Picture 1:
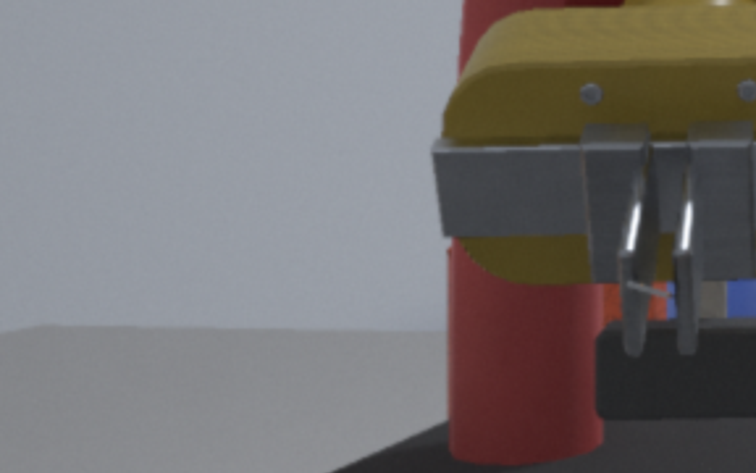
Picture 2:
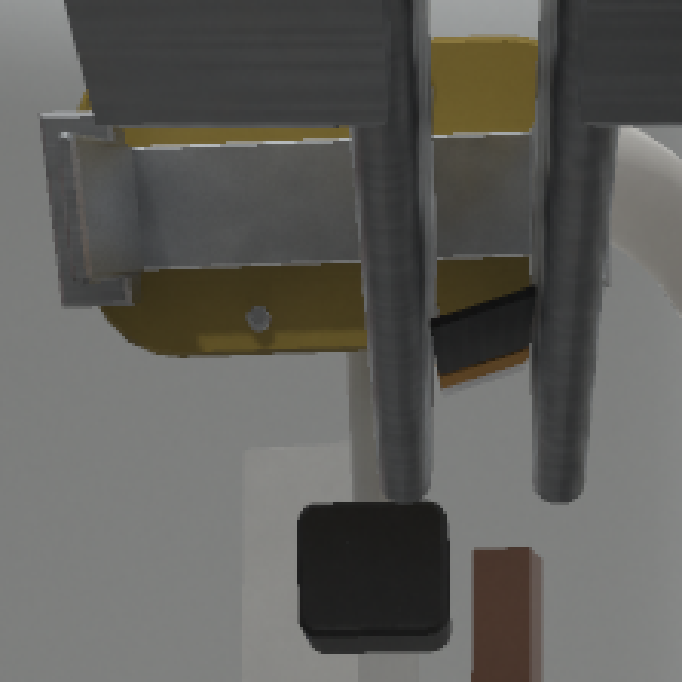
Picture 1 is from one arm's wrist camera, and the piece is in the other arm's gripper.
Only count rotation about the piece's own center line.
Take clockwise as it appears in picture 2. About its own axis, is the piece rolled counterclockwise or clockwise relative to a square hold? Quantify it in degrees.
counterclockwise, 17.5 degrees
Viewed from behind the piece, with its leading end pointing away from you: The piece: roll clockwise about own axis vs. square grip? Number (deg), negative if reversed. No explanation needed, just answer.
-17.5
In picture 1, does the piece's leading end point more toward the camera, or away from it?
toward
